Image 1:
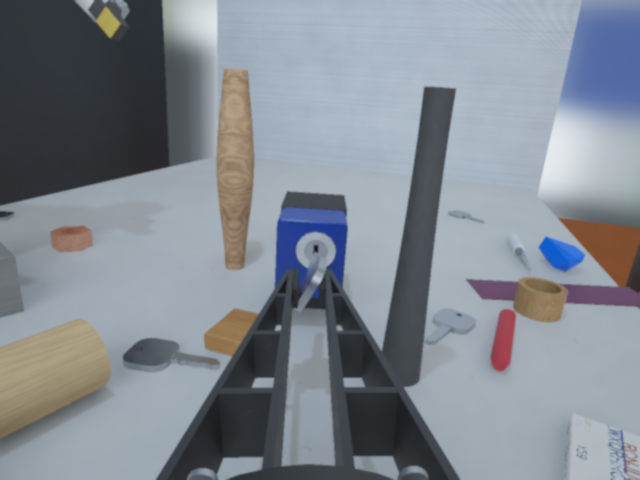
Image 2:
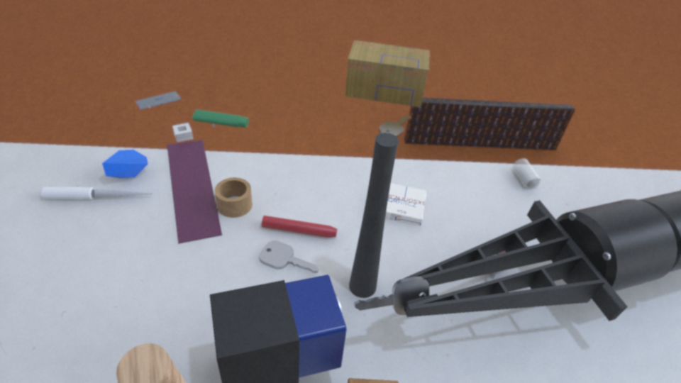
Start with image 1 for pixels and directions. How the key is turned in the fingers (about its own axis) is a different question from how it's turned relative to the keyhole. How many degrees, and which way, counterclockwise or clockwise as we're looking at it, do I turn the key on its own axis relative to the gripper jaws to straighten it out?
30 degrees counterclockwise
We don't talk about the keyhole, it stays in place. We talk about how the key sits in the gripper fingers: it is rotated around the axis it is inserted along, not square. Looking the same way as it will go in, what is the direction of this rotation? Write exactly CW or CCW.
CW
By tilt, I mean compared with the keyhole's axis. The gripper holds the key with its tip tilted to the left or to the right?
The tip is tilted to the right.
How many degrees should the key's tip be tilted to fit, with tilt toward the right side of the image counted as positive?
-3°
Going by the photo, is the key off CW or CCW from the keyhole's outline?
It's off 27° CW.
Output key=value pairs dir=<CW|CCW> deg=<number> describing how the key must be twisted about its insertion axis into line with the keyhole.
dir=CCW deg=27
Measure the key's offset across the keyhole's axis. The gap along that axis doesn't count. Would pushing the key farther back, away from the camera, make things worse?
No
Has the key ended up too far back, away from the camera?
No
